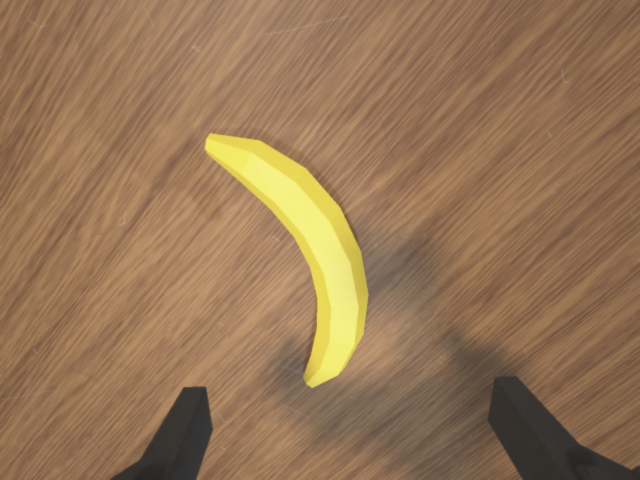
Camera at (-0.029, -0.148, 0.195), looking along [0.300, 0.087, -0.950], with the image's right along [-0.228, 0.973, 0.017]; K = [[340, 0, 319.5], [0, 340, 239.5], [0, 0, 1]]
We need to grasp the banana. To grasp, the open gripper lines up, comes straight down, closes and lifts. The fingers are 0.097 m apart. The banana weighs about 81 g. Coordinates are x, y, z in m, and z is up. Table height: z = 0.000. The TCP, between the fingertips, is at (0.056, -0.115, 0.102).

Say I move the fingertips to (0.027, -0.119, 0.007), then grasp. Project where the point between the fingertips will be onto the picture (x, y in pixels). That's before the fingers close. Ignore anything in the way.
(341, 238)

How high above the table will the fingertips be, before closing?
0.007 m

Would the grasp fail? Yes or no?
No
